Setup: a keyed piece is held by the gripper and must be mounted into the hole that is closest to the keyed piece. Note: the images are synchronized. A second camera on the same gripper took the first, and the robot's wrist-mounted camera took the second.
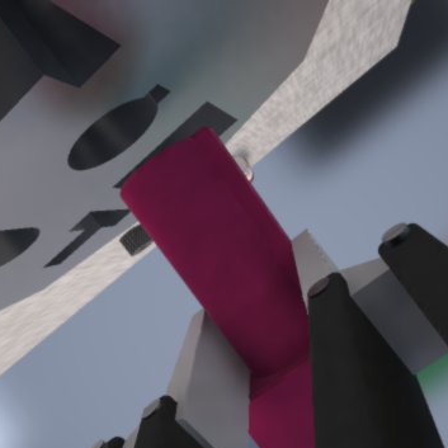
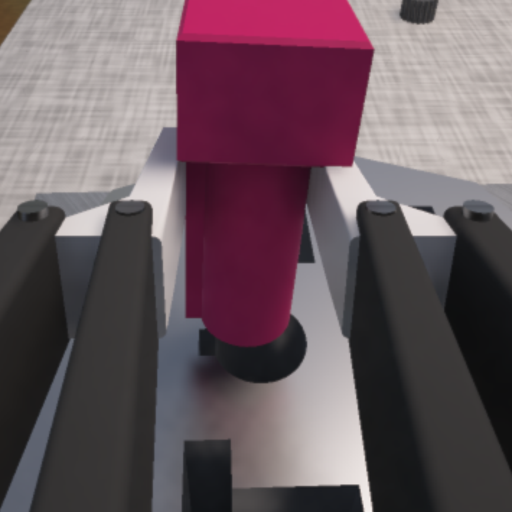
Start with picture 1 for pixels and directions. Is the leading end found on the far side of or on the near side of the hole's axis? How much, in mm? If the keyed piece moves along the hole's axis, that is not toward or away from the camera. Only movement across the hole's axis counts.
1.4 mm to the near side
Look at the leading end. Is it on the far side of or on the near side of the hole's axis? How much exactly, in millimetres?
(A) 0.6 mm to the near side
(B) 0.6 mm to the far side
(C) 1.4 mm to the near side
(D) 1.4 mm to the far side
C
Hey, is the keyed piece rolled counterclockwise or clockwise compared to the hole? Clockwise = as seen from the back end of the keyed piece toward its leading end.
Clockwise
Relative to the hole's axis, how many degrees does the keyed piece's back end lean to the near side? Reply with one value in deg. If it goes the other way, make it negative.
-6
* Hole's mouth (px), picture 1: (114,135)
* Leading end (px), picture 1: (157,164)
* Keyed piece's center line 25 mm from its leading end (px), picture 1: (216,246)
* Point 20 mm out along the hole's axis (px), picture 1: (163,200)
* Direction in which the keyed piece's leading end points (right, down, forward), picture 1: [-0.58, -0.80, -0.16]
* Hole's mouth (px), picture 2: (259,340)
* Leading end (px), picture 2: (244,314)
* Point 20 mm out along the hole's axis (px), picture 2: (261,295)
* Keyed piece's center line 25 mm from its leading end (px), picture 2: (250,243)
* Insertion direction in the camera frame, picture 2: [0.00, 0.78, 0.63]
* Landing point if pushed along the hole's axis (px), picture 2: (244,341)
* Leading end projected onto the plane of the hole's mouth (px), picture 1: (126,123)
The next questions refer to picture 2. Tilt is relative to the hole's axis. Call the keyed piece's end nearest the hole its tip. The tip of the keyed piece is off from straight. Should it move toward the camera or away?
away
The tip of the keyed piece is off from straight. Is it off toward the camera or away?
toward
